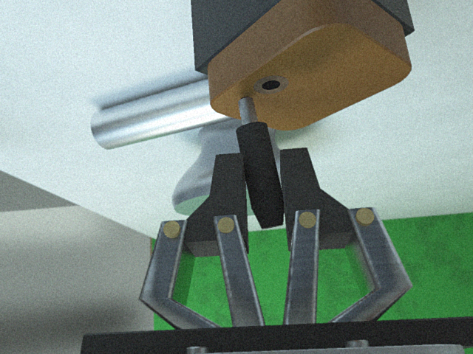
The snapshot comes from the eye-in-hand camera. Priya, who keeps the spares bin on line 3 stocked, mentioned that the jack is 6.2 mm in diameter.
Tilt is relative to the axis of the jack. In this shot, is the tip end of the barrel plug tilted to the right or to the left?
It's tilted to the left.
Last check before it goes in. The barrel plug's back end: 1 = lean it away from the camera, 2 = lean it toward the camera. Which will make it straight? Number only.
2
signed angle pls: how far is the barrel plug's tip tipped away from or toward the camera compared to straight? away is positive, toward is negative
-3°
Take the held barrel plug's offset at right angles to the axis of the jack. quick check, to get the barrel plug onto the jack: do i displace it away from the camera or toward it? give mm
toward the camera, 4 mm
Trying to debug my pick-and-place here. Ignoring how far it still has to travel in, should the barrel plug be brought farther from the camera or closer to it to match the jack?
Closer
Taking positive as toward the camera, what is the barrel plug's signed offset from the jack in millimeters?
-4 mm
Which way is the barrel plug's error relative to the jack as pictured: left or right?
Left
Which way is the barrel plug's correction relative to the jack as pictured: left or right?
Right
